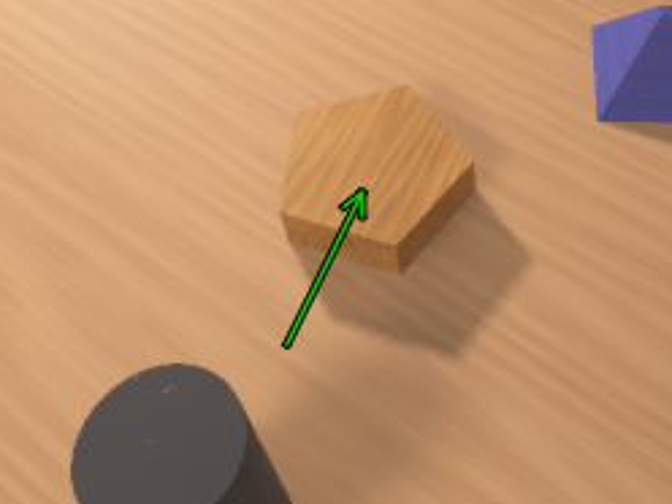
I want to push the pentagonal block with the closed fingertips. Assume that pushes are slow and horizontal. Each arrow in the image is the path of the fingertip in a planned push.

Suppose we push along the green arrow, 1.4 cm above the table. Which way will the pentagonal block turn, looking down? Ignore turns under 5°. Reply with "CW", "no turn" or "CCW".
no turn
